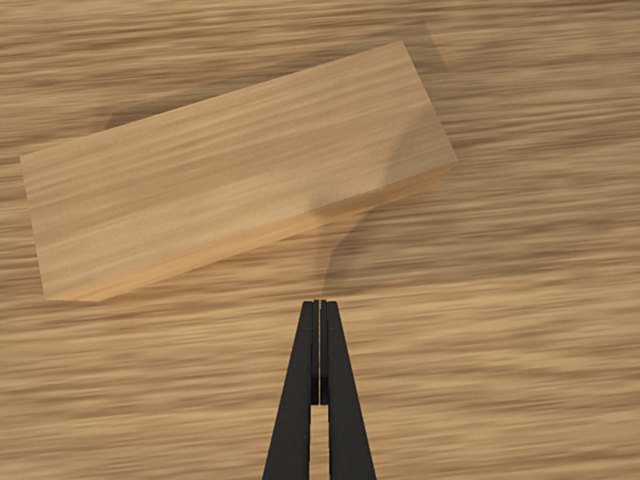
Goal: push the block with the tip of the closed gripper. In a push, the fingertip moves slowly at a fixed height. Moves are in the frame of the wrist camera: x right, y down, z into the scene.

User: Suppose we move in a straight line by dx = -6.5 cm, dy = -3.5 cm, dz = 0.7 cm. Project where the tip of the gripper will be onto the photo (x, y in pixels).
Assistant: (150, 218)

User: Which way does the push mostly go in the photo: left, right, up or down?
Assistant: left

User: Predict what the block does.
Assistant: It slides, and turns clockwise by about 20° (seen from above).

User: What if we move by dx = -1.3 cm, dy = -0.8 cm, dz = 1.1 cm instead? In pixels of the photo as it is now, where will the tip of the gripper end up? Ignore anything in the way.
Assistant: (288, 285)
